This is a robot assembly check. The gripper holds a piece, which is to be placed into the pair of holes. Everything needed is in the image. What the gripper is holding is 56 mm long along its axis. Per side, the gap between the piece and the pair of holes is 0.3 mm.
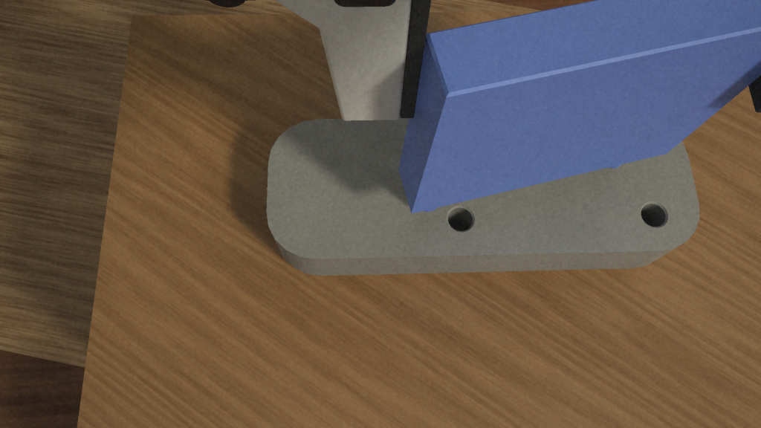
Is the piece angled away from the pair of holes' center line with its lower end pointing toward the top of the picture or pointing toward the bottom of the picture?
up
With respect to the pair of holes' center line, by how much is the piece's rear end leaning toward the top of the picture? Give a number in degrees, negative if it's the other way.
-2
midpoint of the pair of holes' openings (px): (557, 216)
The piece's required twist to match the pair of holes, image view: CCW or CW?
CW
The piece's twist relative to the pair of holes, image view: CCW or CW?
CCW
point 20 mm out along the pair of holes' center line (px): (589, 180)
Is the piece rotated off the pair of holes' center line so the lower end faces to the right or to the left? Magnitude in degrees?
1° left
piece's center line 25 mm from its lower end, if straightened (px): (554, 125)
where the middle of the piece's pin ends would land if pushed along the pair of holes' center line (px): (518, 185)
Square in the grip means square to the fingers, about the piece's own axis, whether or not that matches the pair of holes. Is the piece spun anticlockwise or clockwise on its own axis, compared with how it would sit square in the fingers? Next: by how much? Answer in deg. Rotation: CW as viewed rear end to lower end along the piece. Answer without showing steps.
13° anticlockwise
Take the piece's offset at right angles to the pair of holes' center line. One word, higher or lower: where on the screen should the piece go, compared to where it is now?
lower
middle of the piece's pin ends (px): (521, 180)
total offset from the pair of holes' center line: 11.0 mm
